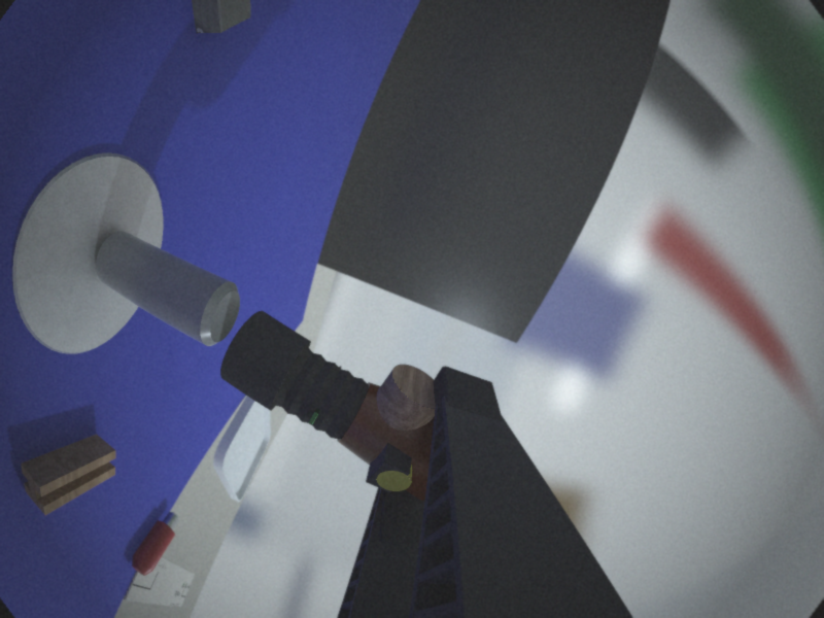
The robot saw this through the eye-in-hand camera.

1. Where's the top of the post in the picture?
[225, 316]

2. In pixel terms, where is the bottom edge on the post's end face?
[215, 342]

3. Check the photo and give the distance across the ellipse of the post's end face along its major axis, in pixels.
54

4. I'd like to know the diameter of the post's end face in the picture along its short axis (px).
23

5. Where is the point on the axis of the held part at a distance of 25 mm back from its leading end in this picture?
[308, 386]

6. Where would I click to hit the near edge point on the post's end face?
[215, 310]

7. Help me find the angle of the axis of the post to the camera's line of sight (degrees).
64

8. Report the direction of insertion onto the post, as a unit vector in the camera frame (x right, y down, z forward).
[-0.93, -0.37, -0.09]

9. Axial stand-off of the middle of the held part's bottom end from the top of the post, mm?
2 mm

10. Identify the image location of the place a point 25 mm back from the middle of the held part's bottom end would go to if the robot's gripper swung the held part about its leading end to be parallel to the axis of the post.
[312, 376]

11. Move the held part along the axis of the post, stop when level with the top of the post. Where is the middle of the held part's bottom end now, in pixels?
[237, 342]

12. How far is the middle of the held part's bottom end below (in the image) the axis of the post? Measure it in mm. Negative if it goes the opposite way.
+5

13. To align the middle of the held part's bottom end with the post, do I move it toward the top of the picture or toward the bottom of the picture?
Up

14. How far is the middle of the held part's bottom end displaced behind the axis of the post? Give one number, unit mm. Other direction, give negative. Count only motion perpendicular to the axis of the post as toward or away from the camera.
+15

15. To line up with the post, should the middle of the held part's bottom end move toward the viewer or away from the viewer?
Toward

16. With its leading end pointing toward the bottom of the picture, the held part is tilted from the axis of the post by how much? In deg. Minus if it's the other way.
-8

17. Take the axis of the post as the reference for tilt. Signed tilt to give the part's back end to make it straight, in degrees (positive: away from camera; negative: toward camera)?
-5°

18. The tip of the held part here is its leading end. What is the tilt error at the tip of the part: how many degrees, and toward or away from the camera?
5° toward the camera
